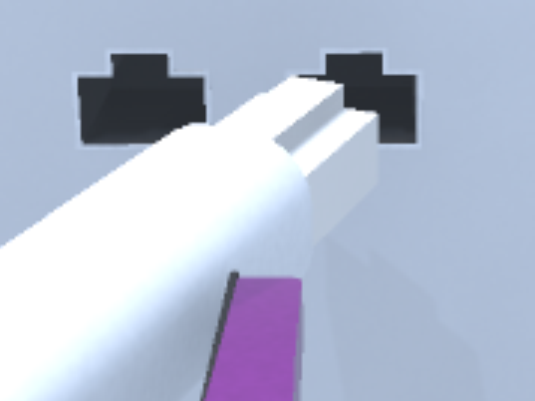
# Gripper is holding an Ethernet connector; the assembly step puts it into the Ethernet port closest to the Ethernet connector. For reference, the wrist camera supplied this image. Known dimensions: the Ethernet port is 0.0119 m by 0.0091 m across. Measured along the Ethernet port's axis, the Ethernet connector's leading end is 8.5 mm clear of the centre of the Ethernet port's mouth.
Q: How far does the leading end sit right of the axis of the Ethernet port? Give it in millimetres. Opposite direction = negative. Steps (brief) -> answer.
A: Leading end at [319, 137], Ethernet port at [354, 109]
Gap along the axis ≈ 8.5 mm
Pushed straight in, it lands at [322, 102]
Its miss has a component of 31.6 px left
Scale that way ≈ 10.57 px/mm
Offset = 31.6 / 10.57 = 3.0 mm
So: -3.0

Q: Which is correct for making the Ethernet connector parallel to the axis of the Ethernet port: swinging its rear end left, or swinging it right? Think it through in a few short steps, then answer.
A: Leading end at [319, 137]
30 mm back along its center line: [129, 294]
If it were straight, that would be at [303, 310]
The difference has a component of 177.5 px left
At about 14.6 px/mm, that's 177.5 / 14.6 = 12.2 mm
Its rear end leans asin(12.2 / 30) = 24° that way, so its leading end points right
So: right

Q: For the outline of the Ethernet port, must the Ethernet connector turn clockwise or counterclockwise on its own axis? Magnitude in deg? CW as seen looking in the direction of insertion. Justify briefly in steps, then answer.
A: Across its leading end, its midline runs from [318, 91] to [320, 182]
Matched to the Ethernet port, that would run from [318, 91] to [320, 182]
So it's rolled about 0°
So: 0 degrees

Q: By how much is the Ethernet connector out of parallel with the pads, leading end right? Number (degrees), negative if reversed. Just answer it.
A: 23

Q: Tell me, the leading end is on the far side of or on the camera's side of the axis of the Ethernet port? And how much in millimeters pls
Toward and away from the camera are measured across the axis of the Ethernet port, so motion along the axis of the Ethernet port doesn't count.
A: camera's side, 0.5 mm

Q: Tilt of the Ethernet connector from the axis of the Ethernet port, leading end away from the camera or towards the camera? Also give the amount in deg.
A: towards, 2 degrees

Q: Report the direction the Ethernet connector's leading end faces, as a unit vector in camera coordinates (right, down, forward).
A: [0.40, -0.27, 0.88]

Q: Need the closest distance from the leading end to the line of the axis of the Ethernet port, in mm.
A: 3.0 mm
